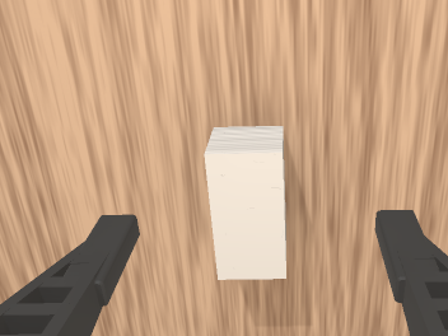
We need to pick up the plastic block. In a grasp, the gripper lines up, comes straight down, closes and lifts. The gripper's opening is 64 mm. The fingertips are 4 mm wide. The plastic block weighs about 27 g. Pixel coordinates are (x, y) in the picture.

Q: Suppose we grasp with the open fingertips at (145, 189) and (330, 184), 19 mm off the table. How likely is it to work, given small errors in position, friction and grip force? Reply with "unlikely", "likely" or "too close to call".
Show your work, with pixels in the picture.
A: Way in: clear.
The fingers overlap it by 3 mm from their tips.
Width at the pads: 25 mm
Once gripped, the pads press on it head-on.
Weight: about 27 g
Center of mass: (250, 203), 12 mm horizontally from the middle of where it's gripped
The pads can hold that.
Answer: likely
